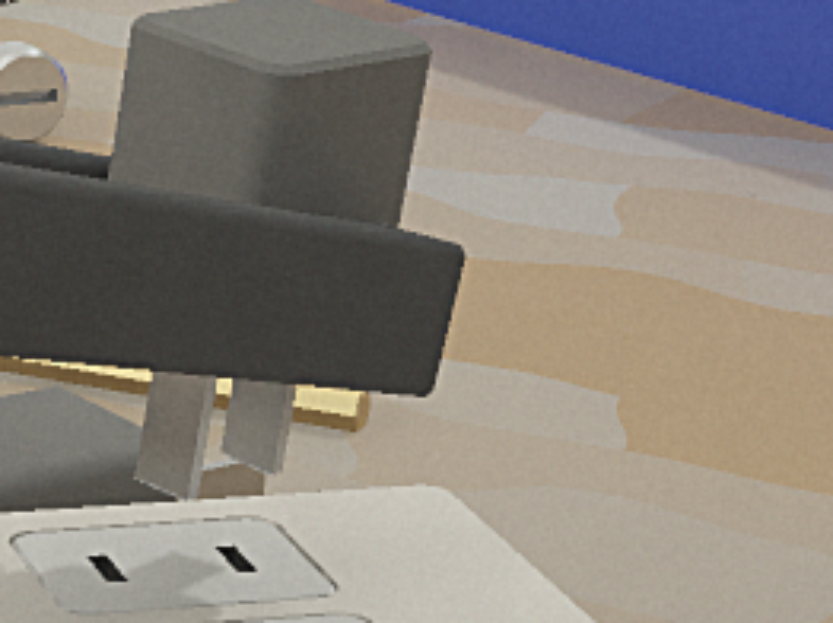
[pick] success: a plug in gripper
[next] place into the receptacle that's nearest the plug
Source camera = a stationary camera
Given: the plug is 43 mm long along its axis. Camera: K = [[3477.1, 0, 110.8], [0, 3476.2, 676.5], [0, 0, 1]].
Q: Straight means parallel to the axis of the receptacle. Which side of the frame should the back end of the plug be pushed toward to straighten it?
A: Left

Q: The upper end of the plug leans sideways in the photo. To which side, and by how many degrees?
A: Right, 6°

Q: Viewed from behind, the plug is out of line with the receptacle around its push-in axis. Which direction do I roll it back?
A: Clockwise

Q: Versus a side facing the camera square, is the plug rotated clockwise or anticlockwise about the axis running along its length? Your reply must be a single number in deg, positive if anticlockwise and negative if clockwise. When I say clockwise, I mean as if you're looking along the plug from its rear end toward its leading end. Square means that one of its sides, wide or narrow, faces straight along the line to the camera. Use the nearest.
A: -36

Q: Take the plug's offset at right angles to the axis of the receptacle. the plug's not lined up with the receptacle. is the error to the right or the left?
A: to the right

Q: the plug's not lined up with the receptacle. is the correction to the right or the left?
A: to the left

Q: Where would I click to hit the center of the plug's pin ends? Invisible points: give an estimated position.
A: x=208, y=477

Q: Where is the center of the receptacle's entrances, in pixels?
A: x=172, y=563

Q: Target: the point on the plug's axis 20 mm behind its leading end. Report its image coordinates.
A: x=243, y=273

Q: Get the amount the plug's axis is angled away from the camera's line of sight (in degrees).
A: 70

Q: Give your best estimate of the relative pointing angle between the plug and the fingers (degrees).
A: 77

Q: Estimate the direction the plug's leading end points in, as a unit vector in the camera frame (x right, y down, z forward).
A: [-0.15, 0.90, 0.41]

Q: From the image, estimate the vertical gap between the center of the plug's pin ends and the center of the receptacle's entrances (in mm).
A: 8.2

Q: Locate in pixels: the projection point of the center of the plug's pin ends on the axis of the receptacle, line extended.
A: x=176, y=481

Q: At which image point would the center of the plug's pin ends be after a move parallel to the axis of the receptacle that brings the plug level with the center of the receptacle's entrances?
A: x=204, y=560
